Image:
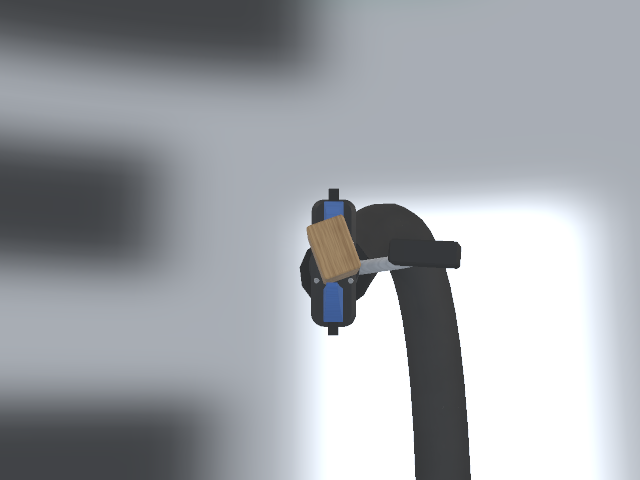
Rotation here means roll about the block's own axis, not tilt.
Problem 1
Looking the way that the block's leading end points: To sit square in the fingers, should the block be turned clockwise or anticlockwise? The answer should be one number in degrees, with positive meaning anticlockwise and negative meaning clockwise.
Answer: 20
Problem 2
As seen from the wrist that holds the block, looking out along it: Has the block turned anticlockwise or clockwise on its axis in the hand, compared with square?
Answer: clockwise
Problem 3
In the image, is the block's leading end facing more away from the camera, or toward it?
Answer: toward
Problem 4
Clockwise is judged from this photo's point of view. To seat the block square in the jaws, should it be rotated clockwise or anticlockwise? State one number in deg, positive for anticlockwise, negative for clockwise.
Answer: -20
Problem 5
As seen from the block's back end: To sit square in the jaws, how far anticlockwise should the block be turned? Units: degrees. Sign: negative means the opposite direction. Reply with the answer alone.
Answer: 20
